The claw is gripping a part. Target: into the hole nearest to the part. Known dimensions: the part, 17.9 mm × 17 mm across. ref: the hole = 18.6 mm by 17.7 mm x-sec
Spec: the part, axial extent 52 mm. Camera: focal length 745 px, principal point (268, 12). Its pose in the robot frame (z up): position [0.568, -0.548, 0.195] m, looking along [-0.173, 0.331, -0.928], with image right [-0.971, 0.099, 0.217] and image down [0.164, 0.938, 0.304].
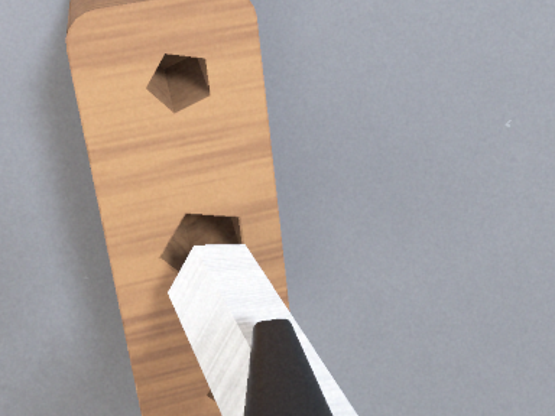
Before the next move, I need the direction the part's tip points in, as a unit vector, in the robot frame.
[0.18, 0.01, -0.98]
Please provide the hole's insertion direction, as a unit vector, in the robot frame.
[0.00, 0.00, -1.00]
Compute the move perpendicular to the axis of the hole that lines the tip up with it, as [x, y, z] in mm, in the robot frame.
[0.0, -0.8, 0.0]
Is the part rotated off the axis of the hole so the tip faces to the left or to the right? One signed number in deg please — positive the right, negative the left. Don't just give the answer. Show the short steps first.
Tip at (212, 278)
10 mm back along its center line: (228, 308)
If it were straight, that would be at (220, 311)
The difference has a component of 9.3 px to the right
At about 5.28 px/mm, that's 9.3 / 5.28 = 1.8 mm
Its tail end leans asin(1.8 / 10) = 10° that way, so its tip points to the left
=> -10
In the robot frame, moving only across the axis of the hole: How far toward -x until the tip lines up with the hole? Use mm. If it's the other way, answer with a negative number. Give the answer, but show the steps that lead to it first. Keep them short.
Move to the right ≈ 0.0 mm, along [-1.00, -0.06, 0.00]
Move away from the viewer ≈ -0.8 mm, along [-0.06, 1.00, 0.00]
x: 0.0 × -1.0 + -0.8 × -0.06 = 0.0 mm
=> 0.0
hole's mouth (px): (205, 248)
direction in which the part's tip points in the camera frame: [-0.38, -0.26, 0.88]
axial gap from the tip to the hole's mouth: 8.9 mm
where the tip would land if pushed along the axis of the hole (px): (206, 252)
